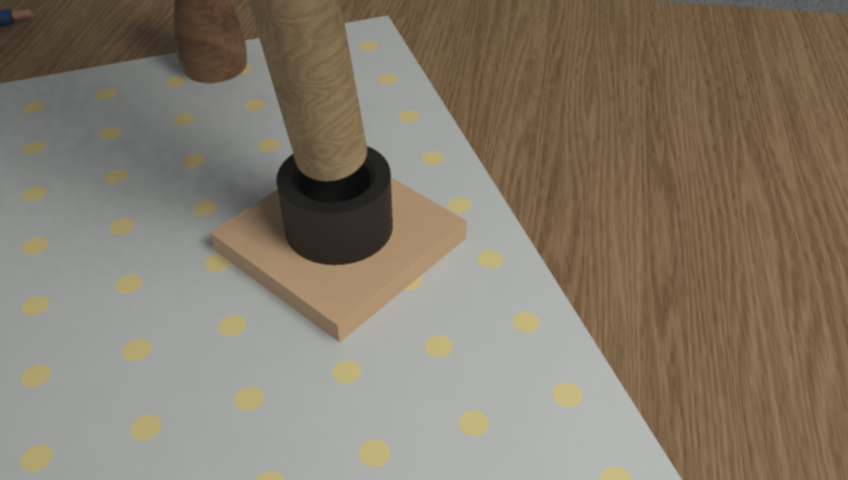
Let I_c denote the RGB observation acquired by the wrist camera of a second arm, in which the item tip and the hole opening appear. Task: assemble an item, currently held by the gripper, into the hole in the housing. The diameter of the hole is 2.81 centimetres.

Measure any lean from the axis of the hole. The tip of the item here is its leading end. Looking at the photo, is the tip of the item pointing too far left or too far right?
It's pointing too far right.

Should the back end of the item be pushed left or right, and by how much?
Right, 5°

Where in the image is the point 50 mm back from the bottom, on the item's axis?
[308, 55]

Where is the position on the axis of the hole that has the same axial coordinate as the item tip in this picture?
[331, 155]

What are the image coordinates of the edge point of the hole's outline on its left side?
[296, 178]

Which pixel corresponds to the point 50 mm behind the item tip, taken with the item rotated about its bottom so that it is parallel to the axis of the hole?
[319, 37]

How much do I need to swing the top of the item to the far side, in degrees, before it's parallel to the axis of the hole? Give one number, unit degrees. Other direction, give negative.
10

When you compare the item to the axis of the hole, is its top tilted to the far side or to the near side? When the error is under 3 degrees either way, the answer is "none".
near side

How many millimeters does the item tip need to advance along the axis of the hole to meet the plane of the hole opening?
9 mm

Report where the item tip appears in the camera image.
[331, 156]

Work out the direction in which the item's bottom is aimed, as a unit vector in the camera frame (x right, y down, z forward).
[0.06, 0.57, 0.82]

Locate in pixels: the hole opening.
[333, 175]

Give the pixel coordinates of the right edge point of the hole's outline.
[370, 171]
